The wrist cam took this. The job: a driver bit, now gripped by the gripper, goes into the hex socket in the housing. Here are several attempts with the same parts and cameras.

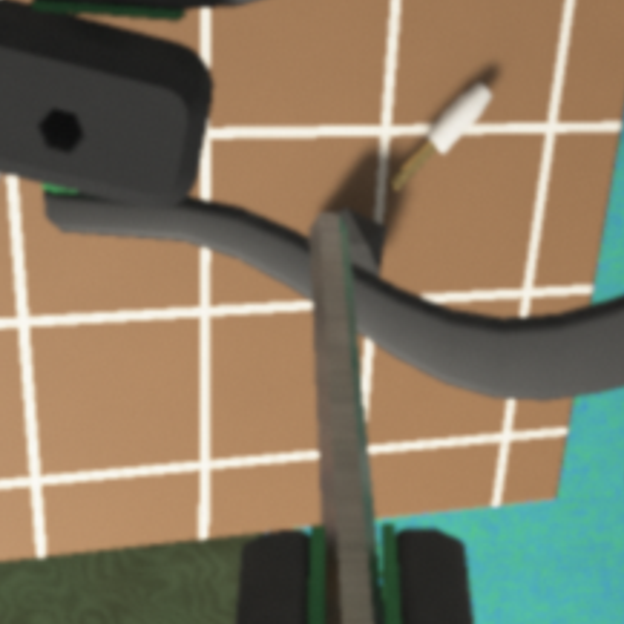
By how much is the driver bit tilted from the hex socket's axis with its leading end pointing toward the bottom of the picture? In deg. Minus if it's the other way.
-6
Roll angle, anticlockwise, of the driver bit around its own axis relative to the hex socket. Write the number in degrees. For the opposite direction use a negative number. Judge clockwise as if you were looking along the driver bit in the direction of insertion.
+12
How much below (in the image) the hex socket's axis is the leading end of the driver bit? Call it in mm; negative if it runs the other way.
+10
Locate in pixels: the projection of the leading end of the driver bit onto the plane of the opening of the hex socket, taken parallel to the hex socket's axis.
(326, 208)
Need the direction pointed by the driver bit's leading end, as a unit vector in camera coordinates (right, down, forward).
[-0.07, -0.61, 0.79]

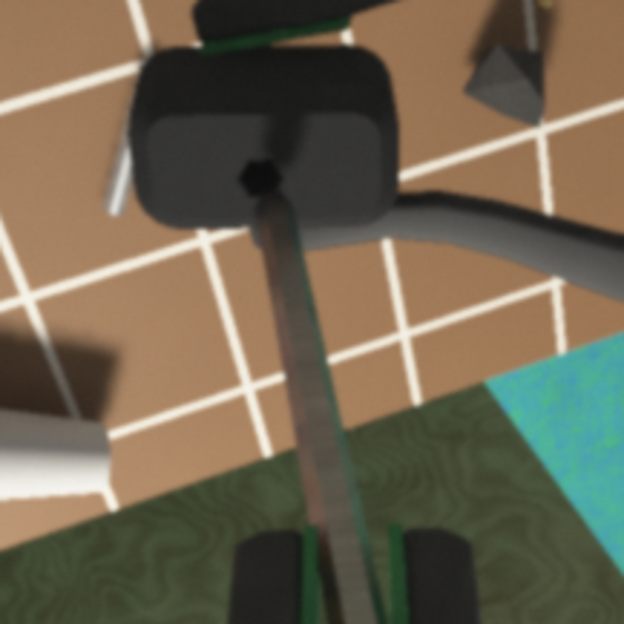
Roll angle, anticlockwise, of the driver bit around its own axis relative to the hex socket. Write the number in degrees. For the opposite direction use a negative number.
+1
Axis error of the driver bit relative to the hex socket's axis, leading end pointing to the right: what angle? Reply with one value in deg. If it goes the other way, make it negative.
-5
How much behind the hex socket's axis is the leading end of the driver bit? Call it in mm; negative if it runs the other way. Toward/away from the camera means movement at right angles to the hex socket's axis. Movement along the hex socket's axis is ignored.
+2
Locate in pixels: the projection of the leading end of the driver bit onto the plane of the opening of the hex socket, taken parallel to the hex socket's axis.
(273, 192)
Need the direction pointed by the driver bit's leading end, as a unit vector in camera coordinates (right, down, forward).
[-0.16, -0.64, 0.75]

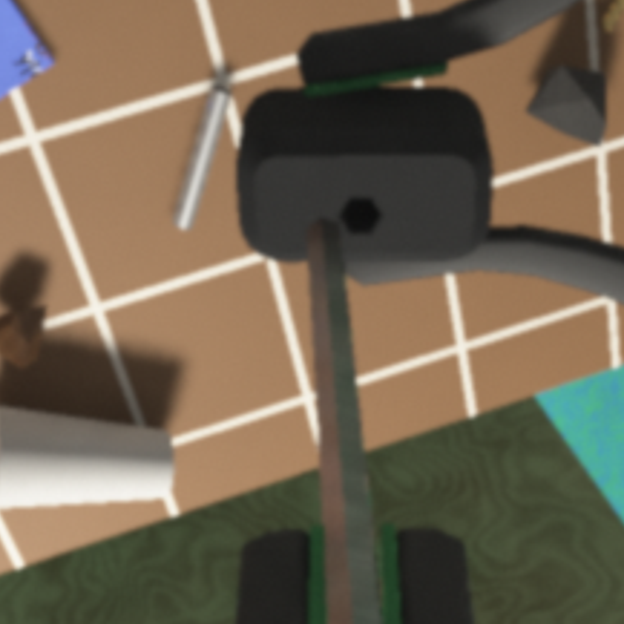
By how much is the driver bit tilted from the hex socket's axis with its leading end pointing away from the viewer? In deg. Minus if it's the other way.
+3
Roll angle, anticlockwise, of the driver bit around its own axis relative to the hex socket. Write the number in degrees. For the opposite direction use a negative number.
-21
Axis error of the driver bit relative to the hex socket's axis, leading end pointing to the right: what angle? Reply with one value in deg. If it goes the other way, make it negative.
-2
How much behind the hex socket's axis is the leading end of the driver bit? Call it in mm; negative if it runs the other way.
-1
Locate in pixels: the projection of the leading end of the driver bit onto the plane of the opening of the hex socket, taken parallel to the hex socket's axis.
(324, 204)
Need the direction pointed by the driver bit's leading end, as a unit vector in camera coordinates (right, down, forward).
[-0.08, -0.60, 0.79]

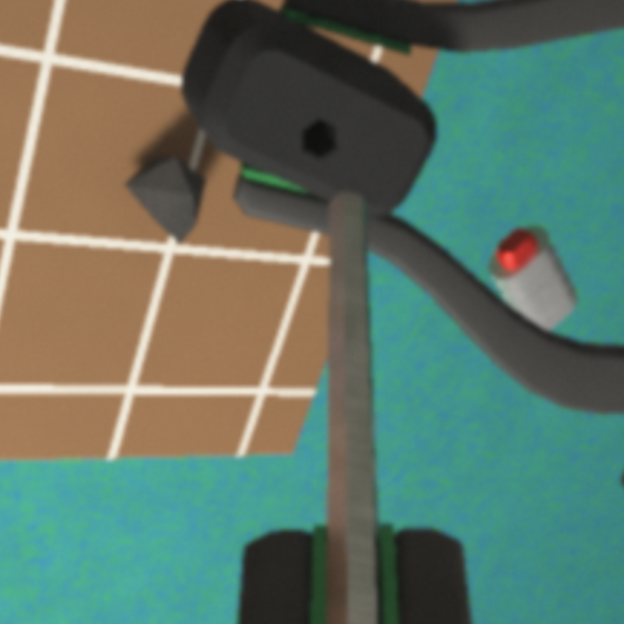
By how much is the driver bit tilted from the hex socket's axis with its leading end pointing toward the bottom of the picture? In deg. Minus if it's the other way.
-3
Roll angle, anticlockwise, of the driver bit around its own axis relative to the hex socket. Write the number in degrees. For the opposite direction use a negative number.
+13
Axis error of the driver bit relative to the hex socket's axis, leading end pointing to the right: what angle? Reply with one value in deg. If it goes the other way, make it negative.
+17
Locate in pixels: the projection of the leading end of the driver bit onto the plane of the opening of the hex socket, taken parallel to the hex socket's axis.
(293, 139)
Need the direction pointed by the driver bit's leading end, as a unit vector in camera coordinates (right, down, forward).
[-0.03, -0.64, 0.76]

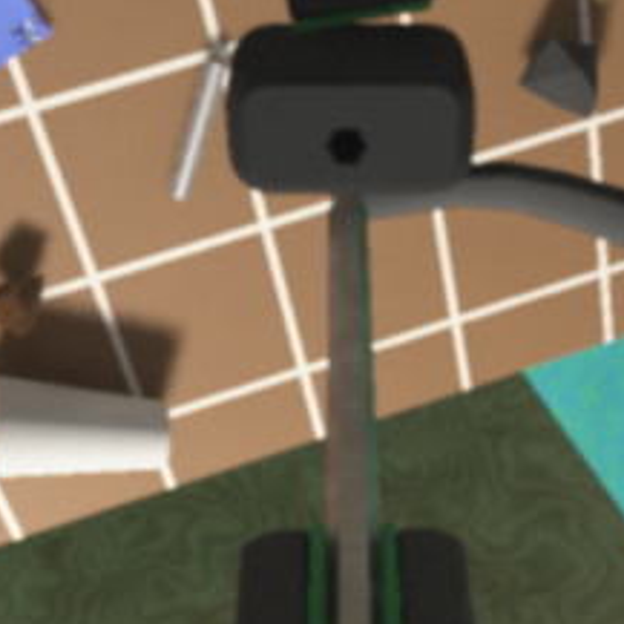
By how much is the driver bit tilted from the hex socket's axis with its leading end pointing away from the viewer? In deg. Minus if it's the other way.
0
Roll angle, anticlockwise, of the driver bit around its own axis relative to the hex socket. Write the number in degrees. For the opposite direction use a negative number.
0
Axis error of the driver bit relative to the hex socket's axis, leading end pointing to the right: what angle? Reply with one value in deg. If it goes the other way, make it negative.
0
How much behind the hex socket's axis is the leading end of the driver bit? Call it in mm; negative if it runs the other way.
0
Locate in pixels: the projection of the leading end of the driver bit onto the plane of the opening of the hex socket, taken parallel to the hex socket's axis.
(346, 146)
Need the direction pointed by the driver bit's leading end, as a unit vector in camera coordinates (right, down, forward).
[-0.03, -0.64, 0.76]

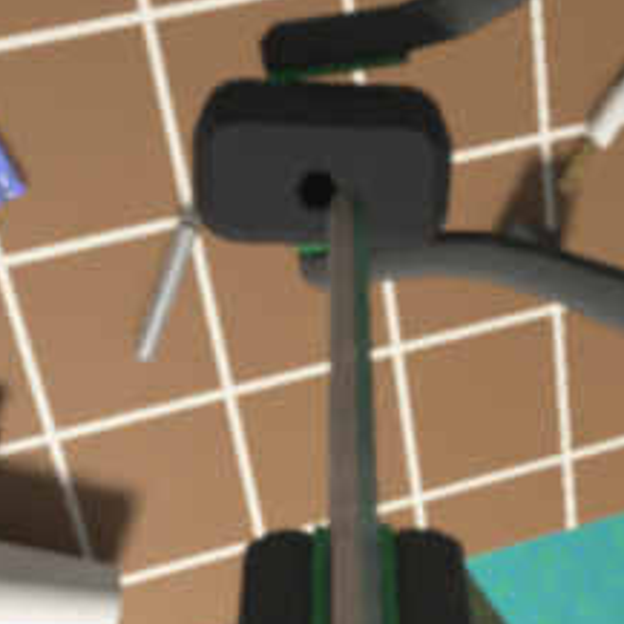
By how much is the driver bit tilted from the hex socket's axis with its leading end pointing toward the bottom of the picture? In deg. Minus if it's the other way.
-10
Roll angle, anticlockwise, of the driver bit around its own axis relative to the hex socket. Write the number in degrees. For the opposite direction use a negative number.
+22
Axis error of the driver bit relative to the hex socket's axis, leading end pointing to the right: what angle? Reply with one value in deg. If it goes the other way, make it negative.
+1
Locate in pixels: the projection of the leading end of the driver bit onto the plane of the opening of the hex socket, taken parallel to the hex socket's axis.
(346, 190)
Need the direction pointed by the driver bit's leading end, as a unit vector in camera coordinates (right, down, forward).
[-0.03, -0.64, 0.76]

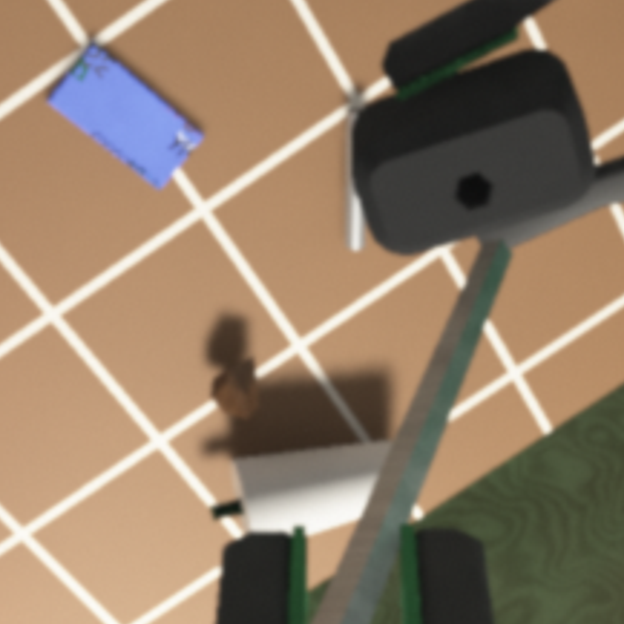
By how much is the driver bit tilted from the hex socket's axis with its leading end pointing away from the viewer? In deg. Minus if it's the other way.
+8
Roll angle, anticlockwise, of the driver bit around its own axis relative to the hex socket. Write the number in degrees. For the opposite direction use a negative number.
-5
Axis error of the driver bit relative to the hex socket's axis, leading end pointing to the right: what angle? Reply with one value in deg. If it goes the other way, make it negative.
+13
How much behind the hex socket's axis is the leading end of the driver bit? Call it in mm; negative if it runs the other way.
-2
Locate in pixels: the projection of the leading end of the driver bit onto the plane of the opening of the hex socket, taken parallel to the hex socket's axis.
(479, 174)
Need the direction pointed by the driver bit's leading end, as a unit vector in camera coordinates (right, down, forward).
[0.21, -0.56, 0.80]

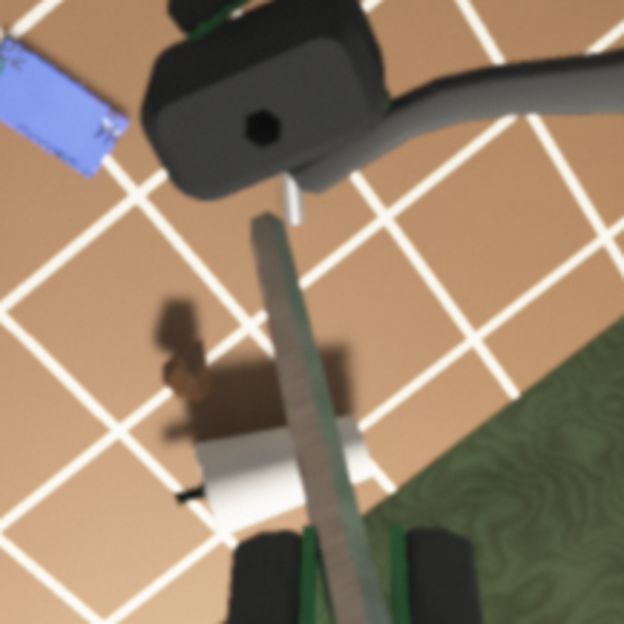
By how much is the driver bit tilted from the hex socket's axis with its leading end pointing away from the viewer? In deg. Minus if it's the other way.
+3
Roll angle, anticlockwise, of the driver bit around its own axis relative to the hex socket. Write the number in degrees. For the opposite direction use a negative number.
0
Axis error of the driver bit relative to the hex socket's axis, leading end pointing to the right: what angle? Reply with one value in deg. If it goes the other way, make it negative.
-7
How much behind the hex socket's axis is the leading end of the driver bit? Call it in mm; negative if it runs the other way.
+2
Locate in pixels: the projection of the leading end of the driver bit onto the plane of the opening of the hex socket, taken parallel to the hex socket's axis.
(273, 141)
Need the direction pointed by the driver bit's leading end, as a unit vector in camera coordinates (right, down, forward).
[-0.17, -0.61, 0.77]
